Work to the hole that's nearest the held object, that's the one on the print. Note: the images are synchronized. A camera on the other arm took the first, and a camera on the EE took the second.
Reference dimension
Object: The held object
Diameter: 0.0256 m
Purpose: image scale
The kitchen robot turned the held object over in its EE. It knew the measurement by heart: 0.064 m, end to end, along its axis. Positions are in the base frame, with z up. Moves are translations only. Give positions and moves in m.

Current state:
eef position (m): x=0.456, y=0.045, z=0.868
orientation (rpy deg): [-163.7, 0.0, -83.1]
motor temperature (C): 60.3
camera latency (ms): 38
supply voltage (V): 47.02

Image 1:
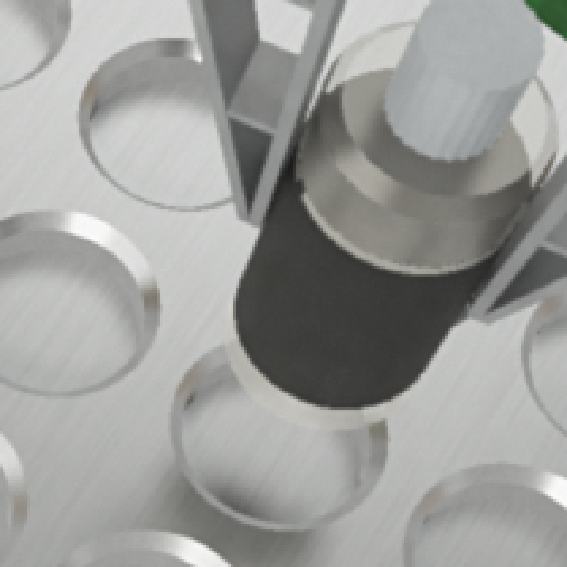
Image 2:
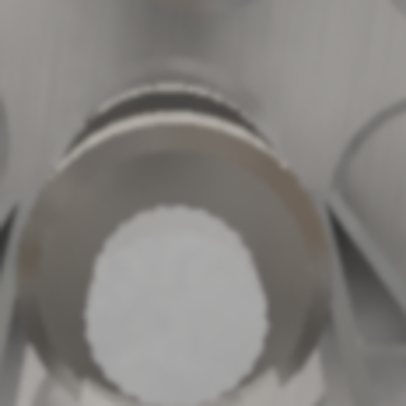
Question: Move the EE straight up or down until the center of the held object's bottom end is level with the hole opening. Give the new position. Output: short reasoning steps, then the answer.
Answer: Now at x=0.456, y=0.045, z=0.868
Move by x=0.000, y=0.000, z=-0.023
x: 0.456 + 0.000 = 0.456
y: 0.045 + 0.000 = 0.045
z: 0.868 - 0.023 = 0.845
So: x=0.456, y=0.045, z=0.845

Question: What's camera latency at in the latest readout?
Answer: 38 ms

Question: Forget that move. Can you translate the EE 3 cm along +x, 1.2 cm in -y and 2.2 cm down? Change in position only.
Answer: x=0.030, y=-0.012, z=-0.022
